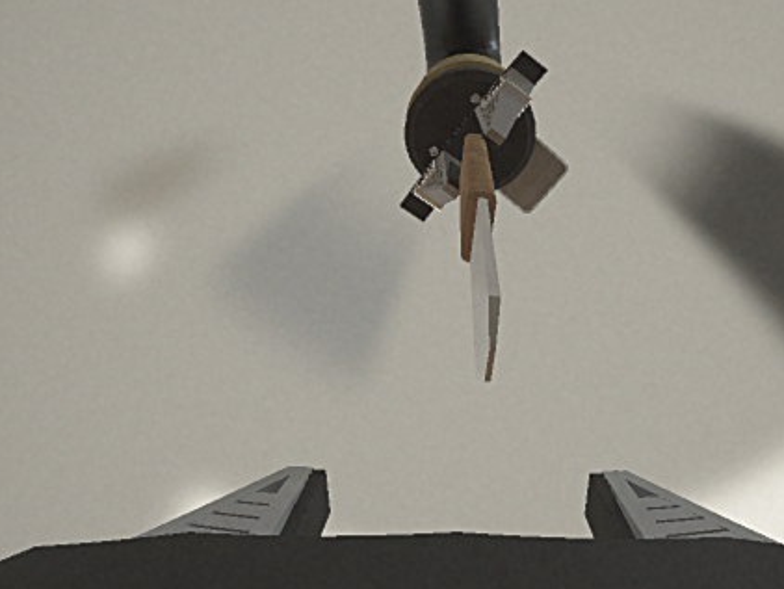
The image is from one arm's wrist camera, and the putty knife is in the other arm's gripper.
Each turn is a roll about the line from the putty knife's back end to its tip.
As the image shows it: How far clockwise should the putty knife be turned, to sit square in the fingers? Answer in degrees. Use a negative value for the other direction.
31

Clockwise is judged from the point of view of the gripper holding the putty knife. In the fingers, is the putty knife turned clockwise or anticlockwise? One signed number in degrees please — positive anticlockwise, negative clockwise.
-31
